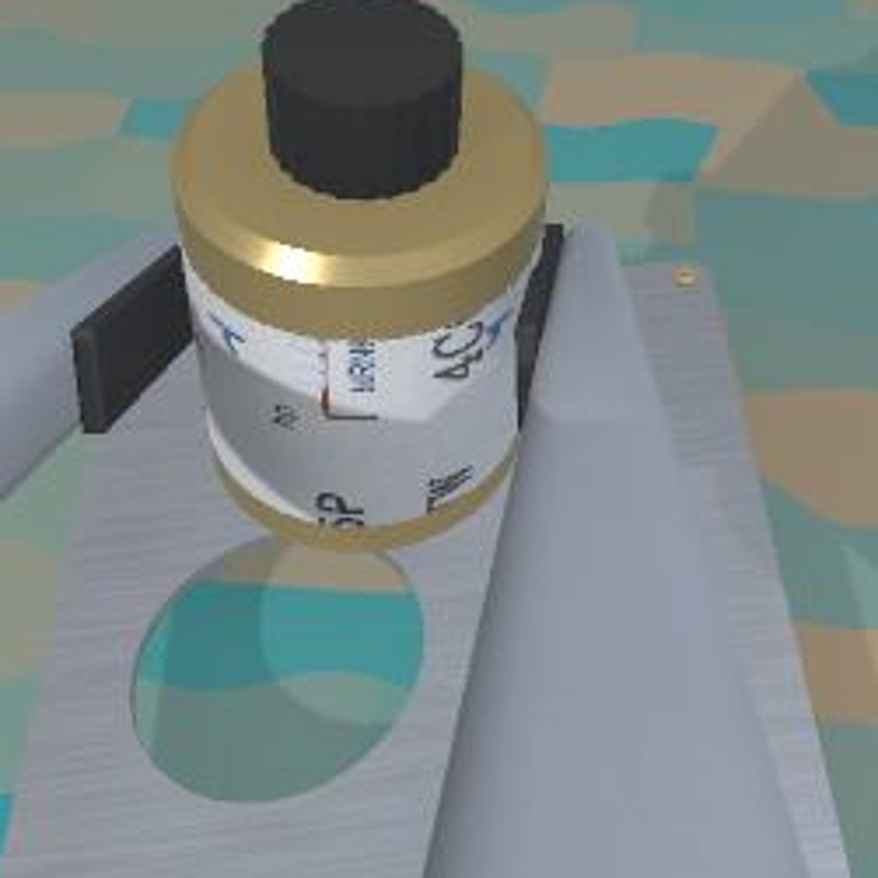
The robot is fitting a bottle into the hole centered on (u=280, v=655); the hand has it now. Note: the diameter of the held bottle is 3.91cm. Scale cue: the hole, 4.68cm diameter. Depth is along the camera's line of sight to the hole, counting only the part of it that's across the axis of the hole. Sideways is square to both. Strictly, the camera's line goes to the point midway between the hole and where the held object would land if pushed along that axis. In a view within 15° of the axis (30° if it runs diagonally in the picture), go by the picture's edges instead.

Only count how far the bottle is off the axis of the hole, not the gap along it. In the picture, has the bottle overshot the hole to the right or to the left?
It has overshot to the right.

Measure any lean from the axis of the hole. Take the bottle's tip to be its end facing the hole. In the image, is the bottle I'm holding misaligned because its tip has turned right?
No
